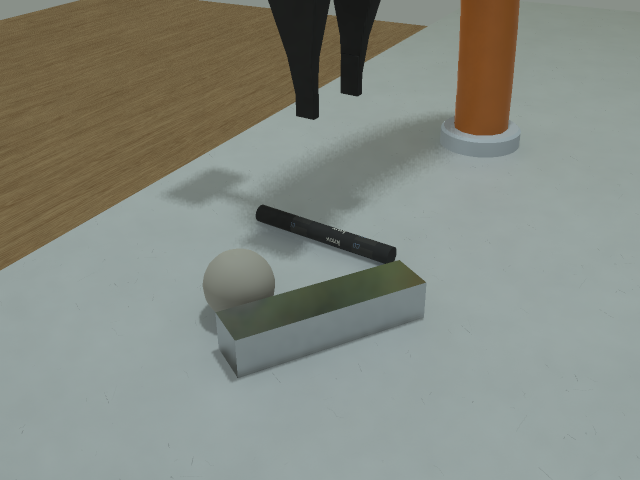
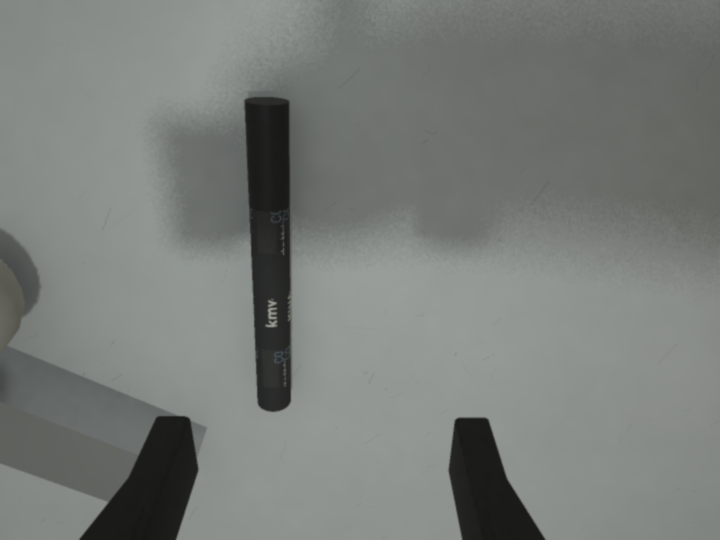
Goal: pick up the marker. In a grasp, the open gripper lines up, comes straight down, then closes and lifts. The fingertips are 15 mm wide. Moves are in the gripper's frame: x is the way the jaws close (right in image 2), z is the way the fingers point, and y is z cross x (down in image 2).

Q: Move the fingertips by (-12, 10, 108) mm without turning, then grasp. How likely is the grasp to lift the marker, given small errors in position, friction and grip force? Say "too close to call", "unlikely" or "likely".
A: too close to call

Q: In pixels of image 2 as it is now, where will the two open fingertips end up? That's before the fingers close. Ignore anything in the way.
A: (236, 271) and (380, 272)

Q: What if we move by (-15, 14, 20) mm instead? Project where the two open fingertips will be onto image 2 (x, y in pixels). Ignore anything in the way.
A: (166, 426) and (382, 427)

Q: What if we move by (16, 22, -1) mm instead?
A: (267, 511) and (506, 511)

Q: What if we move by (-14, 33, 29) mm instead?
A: (187, 452) and (382, 452)

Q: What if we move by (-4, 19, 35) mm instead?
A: (220, 405) and (416, 405)

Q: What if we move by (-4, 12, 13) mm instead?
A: (199, 441) and (426, 442)

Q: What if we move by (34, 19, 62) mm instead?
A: (341, 354) and (512, 356)

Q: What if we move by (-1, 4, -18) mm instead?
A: (170, 518) and (456, 519)

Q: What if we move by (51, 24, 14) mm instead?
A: (400, 469) and (614, 470)
